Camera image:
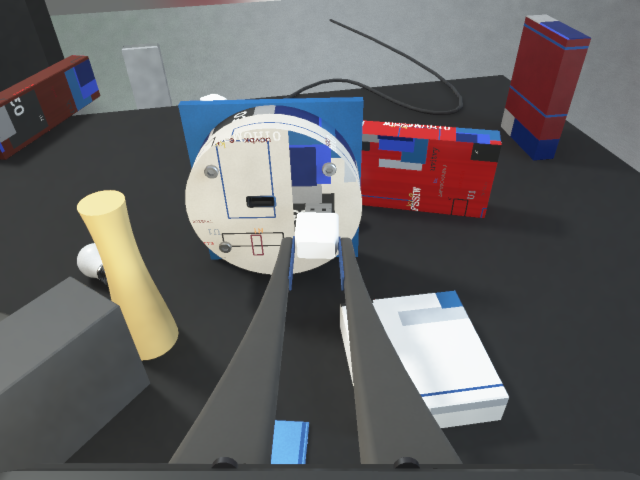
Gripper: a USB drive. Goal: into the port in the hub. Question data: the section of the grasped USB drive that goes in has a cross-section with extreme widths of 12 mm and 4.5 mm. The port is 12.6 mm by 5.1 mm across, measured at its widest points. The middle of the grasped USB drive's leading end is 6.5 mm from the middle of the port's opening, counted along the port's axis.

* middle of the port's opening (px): (261, 201)
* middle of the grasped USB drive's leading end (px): (318, 207)
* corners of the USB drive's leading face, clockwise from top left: (305, 202), (331, 203), (331, 211), (305, 210)
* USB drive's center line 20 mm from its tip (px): (317, 231)
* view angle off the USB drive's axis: 33°
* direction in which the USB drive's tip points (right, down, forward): [0.03, -0.59, 0.80]
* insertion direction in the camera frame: [0.00, -0.62, 0.78]
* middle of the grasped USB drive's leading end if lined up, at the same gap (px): (259, 209)
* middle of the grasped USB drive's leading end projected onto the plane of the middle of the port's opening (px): (318, 199)

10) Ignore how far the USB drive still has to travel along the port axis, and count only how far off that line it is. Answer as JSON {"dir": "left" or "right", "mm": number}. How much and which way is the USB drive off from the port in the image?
{"dir": "right", "mm": 27.2}

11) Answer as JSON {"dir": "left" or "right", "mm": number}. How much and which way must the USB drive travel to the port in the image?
{"dir": "left", "mm": 27.2}

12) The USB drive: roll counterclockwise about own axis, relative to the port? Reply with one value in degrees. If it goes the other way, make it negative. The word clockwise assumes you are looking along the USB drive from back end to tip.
-2

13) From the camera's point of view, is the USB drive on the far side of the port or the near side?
The near side

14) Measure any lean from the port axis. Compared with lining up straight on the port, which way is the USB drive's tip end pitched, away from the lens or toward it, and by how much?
Away from the lens, 2°

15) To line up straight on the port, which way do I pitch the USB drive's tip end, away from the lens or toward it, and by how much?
Toward the lens, 2°
